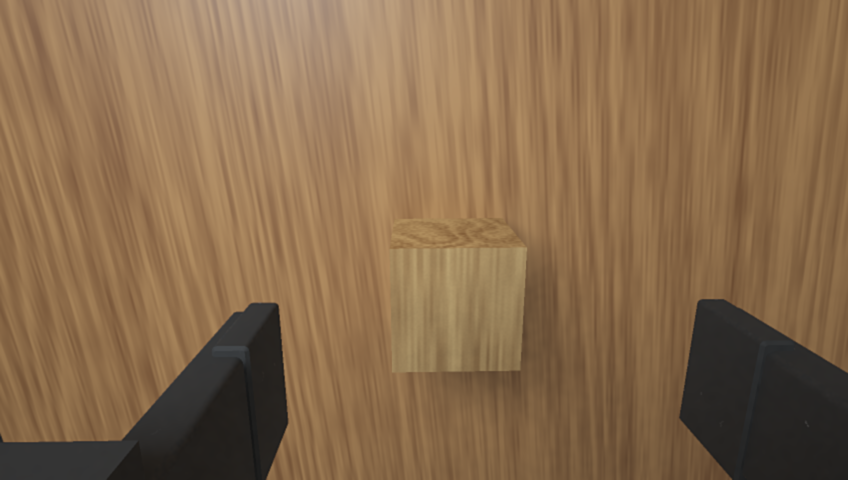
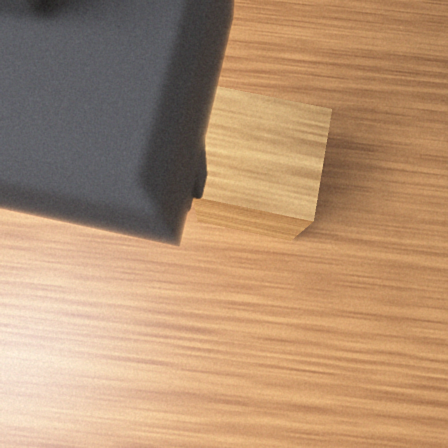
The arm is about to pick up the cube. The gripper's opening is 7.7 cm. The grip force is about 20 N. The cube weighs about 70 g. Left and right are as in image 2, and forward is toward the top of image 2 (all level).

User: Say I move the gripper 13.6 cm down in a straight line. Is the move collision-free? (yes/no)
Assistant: no
